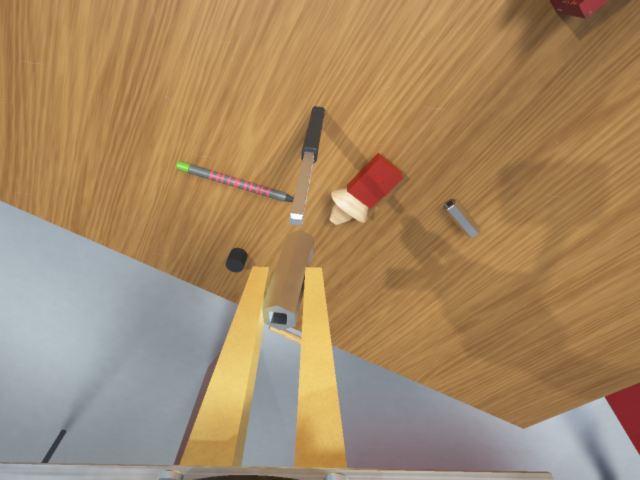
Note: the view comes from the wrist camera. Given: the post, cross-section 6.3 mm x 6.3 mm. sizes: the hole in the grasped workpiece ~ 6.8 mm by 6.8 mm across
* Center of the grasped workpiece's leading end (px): (300, 241)
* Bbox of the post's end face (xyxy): [290, 216, 301, 226]
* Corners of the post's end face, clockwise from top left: (290, 216), (301, 217), (300, 226), (290, 224)
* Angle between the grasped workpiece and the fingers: 8.0°
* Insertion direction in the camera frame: [0.07, -0.62, 0.78]
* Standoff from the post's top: 10.2 mm
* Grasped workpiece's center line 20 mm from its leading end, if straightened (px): (296, 269)
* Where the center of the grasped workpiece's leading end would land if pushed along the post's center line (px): (303, 228)
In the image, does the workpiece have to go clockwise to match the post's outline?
Yes.
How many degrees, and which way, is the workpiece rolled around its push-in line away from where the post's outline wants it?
5.5° counterclockwise.
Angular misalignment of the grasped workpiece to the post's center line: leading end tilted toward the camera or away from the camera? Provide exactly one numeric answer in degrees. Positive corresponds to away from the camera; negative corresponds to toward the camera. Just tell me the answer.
-1.6
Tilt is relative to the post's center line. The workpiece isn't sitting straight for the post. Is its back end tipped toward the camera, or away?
Away
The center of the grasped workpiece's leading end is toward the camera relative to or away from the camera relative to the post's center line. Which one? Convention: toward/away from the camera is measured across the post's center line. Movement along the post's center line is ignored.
Away
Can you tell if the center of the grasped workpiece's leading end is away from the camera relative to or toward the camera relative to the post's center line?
Away
